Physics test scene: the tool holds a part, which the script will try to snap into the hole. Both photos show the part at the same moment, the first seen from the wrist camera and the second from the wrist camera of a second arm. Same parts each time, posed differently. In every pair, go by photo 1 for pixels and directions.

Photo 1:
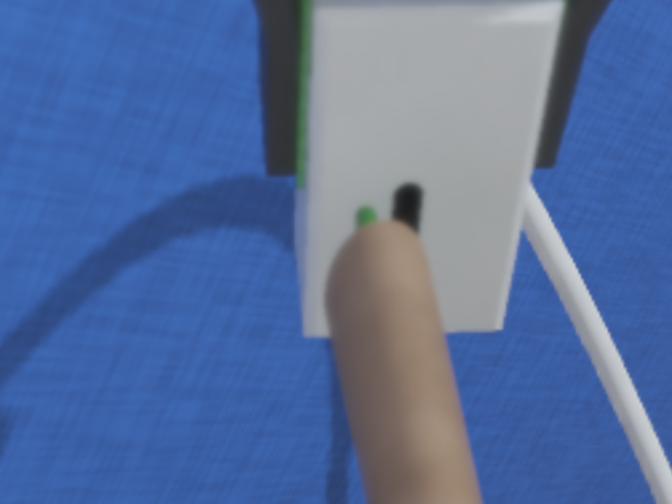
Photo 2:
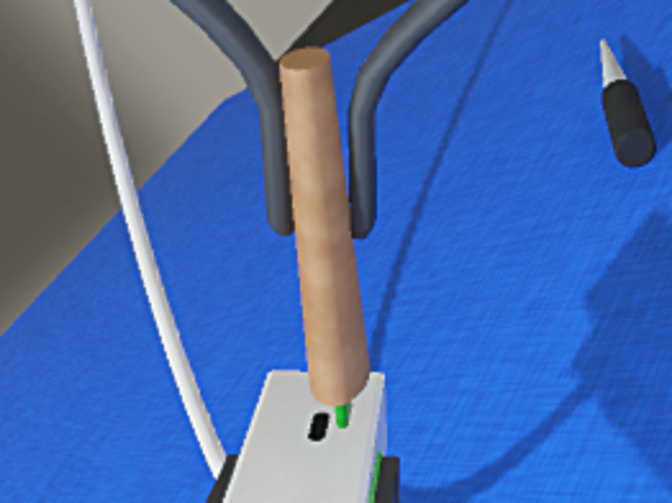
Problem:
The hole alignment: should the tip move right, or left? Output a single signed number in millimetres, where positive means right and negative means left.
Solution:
4.1
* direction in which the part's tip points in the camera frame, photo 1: [-0.09, -0.66, 0.74]

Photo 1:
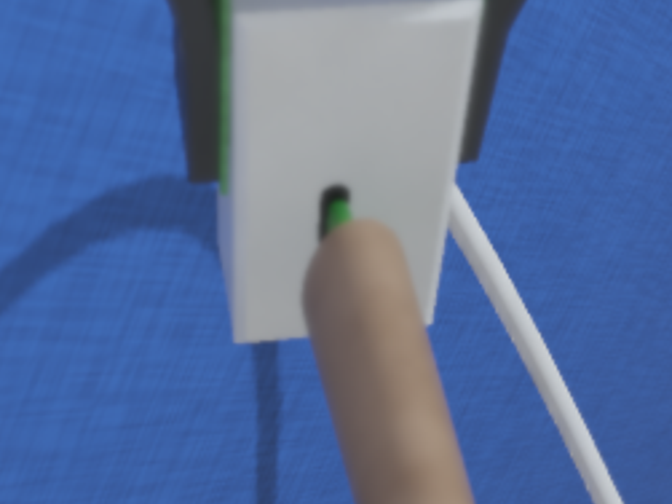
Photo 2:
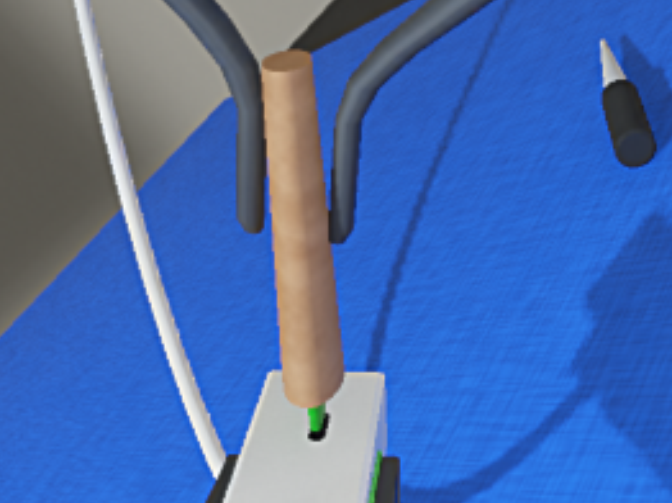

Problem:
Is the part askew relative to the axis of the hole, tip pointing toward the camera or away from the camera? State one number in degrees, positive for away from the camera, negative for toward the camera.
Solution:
0

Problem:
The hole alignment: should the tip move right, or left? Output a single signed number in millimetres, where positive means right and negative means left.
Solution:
-0.1
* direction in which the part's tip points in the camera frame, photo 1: [-0.15, -0.68, 0.72]
